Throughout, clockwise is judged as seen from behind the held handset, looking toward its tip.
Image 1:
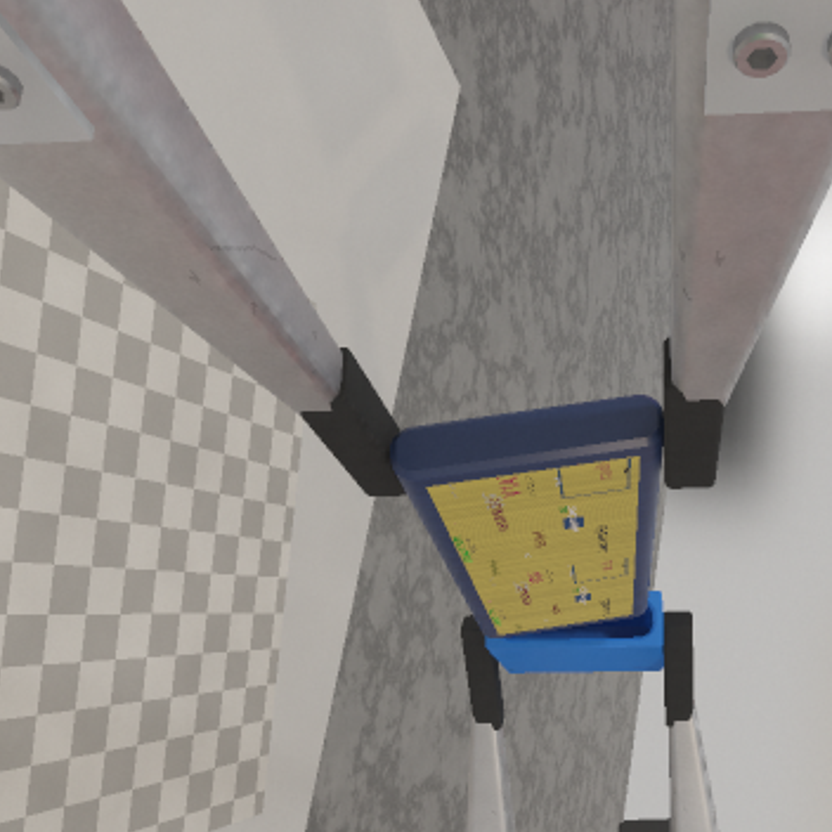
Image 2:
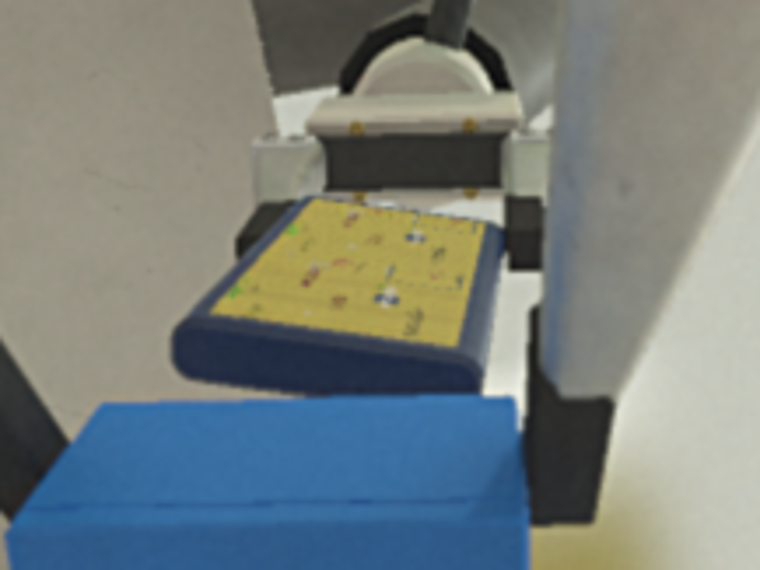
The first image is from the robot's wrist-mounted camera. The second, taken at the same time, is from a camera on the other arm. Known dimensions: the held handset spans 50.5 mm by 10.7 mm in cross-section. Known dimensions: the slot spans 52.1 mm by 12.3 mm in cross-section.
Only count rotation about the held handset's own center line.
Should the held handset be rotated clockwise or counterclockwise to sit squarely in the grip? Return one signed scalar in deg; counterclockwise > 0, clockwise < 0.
-9
